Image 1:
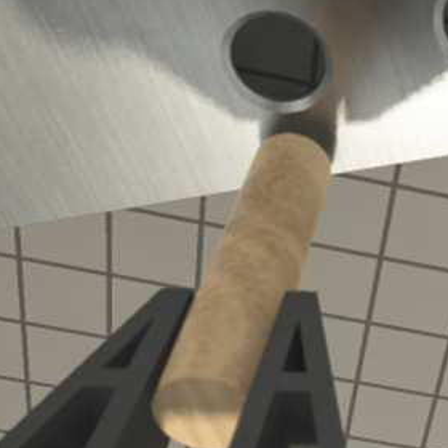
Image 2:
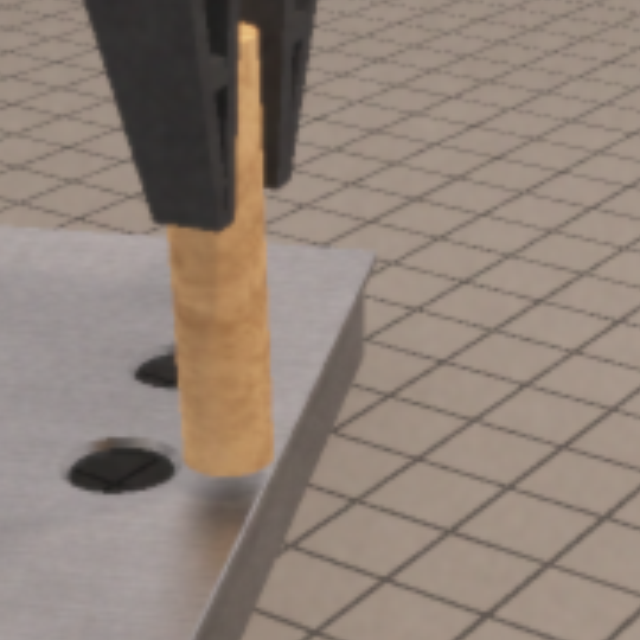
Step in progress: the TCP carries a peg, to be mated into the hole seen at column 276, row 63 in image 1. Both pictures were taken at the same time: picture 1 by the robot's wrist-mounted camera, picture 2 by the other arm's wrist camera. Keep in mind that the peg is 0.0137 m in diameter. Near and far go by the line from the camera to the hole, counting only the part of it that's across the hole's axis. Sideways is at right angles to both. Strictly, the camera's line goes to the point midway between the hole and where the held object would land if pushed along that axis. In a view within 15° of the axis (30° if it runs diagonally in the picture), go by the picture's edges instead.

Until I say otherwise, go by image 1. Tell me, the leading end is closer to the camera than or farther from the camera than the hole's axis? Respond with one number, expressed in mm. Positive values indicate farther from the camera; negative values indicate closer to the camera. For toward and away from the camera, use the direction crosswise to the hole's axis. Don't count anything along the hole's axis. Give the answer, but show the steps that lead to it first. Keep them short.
Image 1: leading end at (293, 166), hole at (276, 63)
Image 2: leading end at (229, 455), hole at (120, 464)
Let g be the gap along the axis, d the offset away from image 1's camera, and s the offset to the right in image 1
s ≈ 9.0 mm
In image 1 it looks 15.5 mm out along the axis: 0.5 g + 0.87 d - 0.04 s = 15.5
In image 2 it looks 0.1 mm out along the axis: 0.89 g - 0.37 d + 0.25 s = 0.1
Solving: g = 4.2 mm, d = 15.8 mm
So: +15.8
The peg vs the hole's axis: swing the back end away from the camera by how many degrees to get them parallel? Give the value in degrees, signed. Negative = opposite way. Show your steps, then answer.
If it were straight, the peg would be seen about 35° from end-on
It's seen about 35° from end-on
Its back end leans 35 - 35 = 0°
So: 0
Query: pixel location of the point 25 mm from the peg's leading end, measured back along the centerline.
(263, 250)
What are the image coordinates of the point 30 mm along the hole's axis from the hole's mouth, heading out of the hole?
(235, 155)
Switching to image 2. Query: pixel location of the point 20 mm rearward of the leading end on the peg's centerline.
(222, 331)
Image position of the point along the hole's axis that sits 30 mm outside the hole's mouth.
(102, 278)
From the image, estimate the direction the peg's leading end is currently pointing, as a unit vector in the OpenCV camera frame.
[-0.01, 0.81, 0.59]
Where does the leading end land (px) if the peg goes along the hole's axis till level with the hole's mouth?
(230, 480)
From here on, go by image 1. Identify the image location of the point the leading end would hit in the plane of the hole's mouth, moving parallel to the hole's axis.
(297, 154)
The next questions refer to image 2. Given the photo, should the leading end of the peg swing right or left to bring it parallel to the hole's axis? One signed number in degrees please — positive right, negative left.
0
